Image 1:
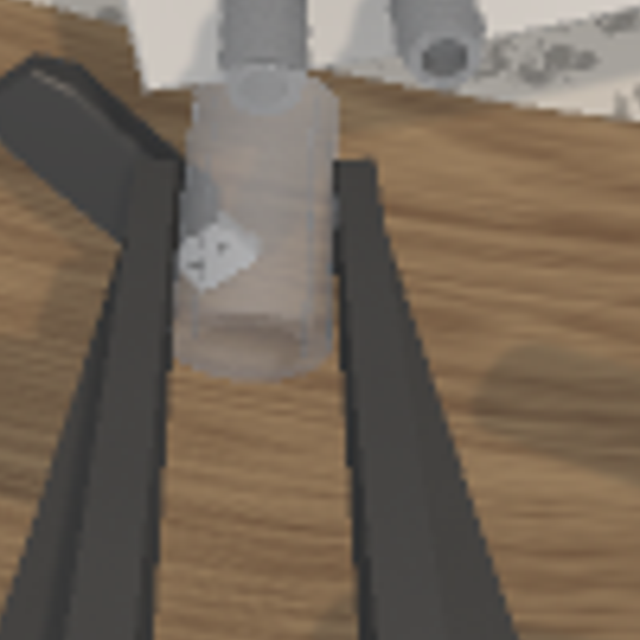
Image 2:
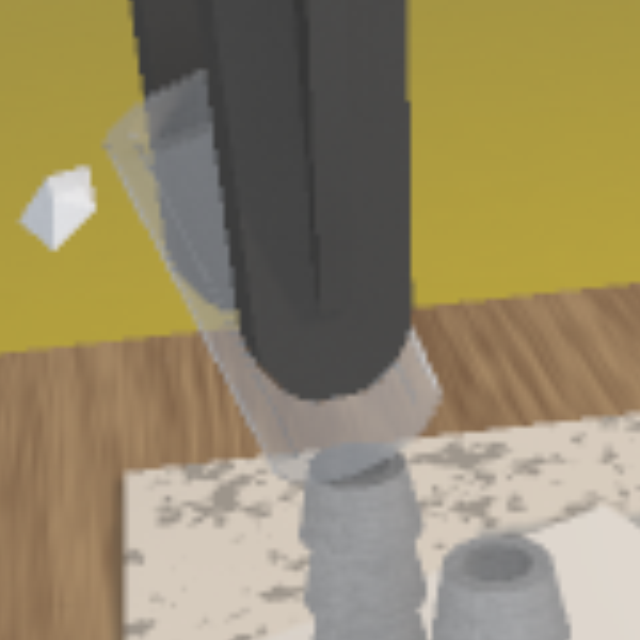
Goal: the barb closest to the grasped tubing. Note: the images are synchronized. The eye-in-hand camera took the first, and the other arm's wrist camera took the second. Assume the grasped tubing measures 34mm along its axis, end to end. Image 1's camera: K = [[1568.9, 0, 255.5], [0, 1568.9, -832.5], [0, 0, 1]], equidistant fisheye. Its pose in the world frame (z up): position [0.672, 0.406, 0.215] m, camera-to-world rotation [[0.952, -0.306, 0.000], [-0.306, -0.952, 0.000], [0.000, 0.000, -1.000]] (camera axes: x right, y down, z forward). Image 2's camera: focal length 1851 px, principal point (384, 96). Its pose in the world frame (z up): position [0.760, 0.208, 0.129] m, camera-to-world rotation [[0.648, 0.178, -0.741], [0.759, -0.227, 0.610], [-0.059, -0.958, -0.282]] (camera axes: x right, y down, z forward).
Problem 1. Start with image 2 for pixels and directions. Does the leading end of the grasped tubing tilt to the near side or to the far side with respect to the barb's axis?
far side
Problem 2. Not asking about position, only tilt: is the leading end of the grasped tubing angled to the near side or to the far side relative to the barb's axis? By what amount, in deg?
4° to the far side
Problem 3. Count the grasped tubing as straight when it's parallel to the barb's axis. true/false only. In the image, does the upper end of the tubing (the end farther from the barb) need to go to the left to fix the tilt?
false
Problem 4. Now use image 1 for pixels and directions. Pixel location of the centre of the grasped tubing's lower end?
(265, 104)
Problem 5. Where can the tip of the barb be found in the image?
(264, 87)
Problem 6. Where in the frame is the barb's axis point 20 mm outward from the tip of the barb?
(265, 182)
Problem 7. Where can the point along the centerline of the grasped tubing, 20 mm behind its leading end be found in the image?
(256, 241)
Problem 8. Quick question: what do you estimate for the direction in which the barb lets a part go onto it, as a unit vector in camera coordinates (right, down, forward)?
[0.00, 0.00, 1.00]
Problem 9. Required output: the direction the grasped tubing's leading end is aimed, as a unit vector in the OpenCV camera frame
[0.05, -0.34, 0.94]
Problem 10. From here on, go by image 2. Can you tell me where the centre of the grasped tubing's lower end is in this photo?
(355, 425)
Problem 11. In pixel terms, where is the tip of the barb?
(356, 464)
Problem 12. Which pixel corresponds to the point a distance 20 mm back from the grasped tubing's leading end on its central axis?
(264, 242)
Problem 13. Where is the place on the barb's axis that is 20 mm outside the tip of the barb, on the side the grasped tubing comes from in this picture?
(342, 259)
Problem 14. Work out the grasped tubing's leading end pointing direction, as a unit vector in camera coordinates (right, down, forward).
[0.39, 0.86, 0.34]
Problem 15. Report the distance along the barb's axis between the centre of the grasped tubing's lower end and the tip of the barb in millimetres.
3.9 mm
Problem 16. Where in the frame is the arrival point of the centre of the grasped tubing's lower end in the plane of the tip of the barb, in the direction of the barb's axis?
(357, 464)
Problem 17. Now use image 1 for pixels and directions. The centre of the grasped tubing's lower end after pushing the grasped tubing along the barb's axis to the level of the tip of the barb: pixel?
(265, 87)
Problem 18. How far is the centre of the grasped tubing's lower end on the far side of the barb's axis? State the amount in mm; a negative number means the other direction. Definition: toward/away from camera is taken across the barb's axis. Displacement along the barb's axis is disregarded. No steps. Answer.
-0.1
